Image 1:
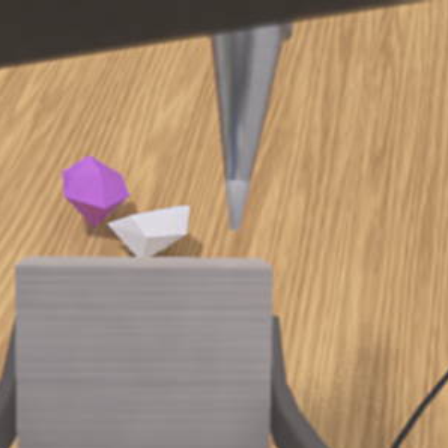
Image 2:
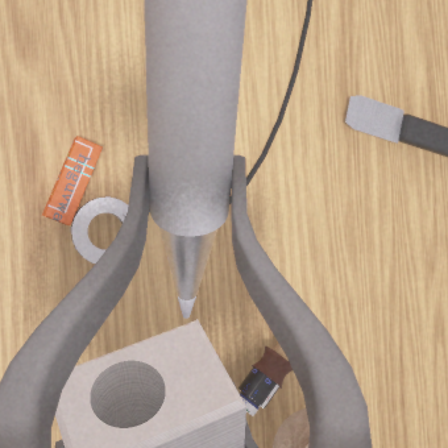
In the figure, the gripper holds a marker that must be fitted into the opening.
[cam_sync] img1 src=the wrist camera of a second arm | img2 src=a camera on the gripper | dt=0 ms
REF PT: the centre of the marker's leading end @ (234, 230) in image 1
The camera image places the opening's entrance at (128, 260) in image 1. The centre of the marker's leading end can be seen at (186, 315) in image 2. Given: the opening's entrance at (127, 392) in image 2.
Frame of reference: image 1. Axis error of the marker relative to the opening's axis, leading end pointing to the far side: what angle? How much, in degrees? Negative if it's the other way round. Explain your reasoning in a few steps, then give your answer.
Leading end at (234, 230)
30 mm back along its center line: (244, 85)
If it were straight, that would be at (236, 85)
The difference has a component of 0.9 px to the near side
At about 1.43 px/mm, that's 0.9 / 1.43 = 0.6 mm
Its back end leans asin(0.6 / 30) = 1° that way, so its leading end points to the far side
Answer: +1

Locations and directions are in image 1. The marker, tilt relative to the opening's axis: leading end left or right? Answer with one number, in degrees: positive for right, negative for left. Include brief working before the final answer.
Leading end at (234, 230)
30 mm back along its center line: (244, 85)
If it were straight, that would be at (236, 85)
The difference has a component of 7.2 px right
At about 4.77 px/mm, that's 7.2 / 4.77 = 1.5 mm
Its back end leans asin(1.5 / 30) = 3° that way, so its leading end points left
Answer: -3

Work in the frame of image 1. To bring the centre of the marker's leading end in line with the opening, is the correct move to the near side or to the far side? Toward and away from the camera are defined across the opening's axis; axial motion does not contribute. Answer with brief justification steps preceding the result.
Image 1: leading end at (234, 230), opening at (128, 260)
Image 2: leading end at (186, 315), opening at (127, 392)
Let g be the gap along the axis, d the offset away from image 1's camera, and s the offset to the right in image 1
s ≈ 21.8 mm
In image 1 it looks 6.6 mm out along the axis: 1.0 g - 0.05 d = 6.6
In image 2 it looks 16.5 mm out along the axis: 0.53 g + 0.83 d + 0.15 s = 16.5
Solving: g = 7.2 mm, d = 11.4 mm
Answer: Near side
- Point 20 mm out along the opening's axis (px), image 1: (128, 157)
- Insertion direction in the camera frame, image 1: [-0.01, 1.00, 0.09]
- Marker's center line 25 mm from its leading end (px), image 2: (188, 253)
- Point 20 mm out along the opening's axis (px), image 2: (119, 347)
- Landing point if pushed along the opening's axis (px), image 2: (187, 331)
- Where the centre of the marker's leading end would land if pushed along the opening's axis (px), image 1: (234, 263)
